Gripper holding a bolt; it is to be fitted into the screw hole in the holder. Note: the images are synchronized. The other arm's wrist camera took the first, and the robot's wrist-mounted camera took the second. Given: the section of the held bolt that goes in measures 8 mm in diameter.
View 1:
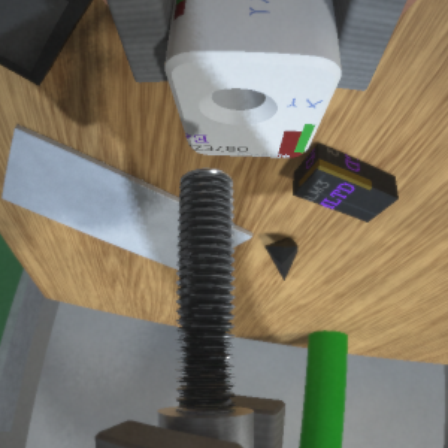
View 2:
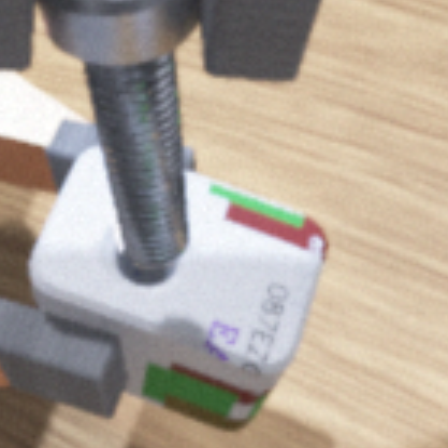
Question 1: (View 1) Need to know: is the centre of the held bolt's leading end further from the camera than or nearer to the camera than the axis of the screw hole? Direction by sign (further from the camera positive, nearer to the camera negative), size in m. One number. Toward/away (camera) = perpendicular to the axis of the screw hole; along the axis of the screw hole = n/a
0.0018

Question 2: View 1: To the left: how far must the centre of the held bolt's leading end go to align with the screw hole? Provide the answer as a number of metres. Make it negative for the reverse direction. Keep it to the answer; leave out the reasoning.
-0.0042

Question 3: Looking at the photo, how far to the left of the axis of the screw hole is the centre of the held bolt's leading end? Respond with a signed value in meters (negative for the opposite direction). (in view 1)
0.0042

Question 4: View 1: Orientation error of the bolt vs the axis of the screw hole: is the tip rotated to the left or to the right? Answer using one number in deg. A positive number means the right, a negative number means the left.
-2

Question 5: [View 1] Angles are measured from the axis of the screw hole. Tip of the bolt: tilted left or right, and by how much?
Left by 2°

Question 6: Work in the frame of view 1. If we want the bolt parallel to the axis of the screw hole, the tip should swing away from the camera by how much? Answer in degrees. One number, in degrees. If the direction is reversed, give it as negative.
-10

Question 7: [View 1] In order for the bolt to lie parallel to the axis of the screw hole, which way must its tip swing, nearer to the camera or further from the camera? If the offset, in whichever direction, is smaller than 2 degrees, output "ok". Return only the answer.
Nearer
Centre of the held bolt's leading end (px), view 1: (206, 180)
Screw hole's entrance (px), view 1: (238, 108)
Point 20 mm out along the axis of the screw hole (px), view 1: (233, 238)
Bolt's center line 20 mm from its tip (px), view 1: (205, 318)
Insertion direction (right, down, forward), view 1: [0.04, -0.99, 0.11]
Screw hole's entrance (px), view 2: (147, 250)
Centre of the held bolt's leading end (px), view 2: (154, 240)
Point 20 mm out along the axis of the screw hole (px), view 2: (159, 160)
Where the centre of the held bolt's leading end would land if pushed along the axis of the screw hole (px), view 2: (147, 284)
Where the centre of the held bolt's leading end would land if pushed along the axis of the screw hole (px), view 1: (210, 112)
